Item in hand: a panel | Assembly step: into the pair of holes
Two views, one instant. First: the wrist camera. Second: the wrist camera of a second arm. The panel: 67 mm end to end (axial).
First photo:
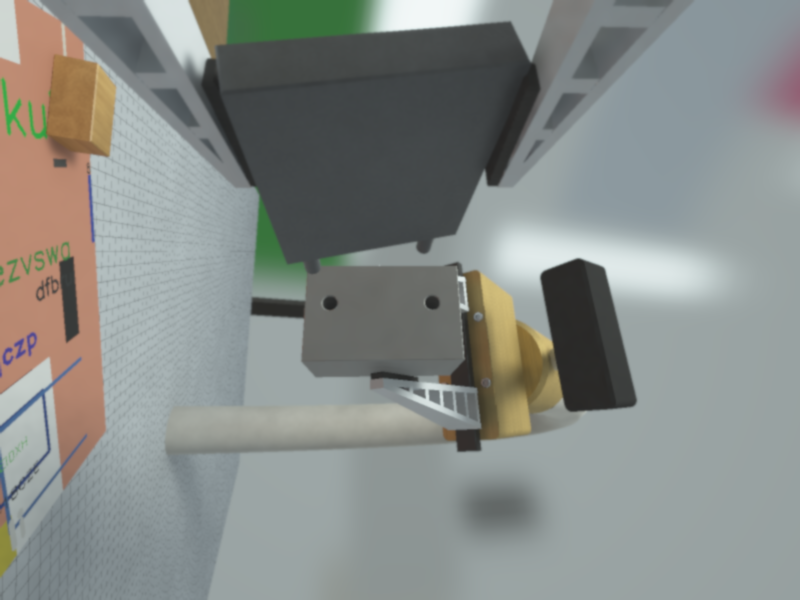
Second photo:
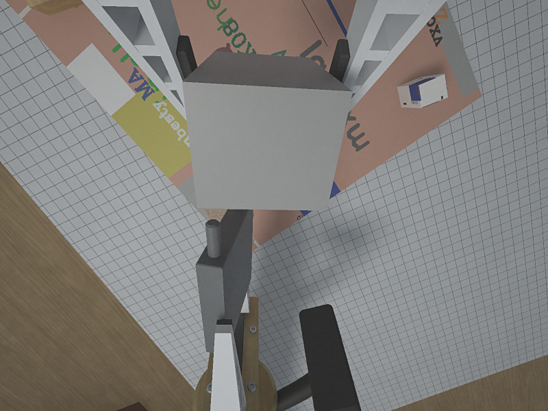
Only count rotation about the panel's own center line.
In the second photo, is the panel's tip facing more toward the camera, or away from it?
Toward
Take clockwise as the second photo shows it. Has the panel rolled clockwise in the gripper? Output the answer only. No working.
Yes
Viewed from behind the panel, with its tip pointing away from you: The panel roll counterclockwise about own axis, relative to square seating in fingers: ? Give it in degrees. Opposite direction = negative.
+12
